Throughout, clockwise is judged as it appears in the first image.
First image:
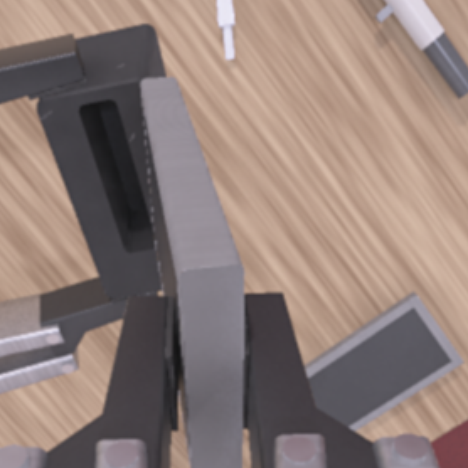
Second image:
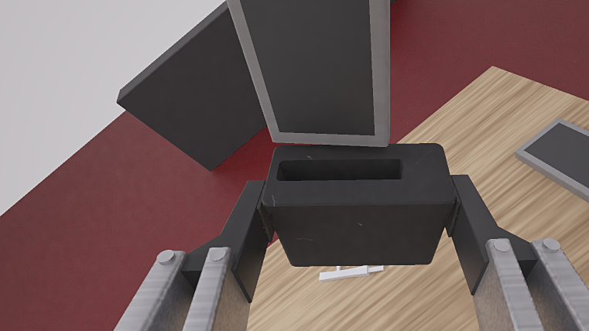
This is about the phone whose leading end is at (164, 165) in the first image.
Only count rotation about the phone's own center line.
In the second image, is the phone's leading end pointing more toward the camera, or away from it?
Away
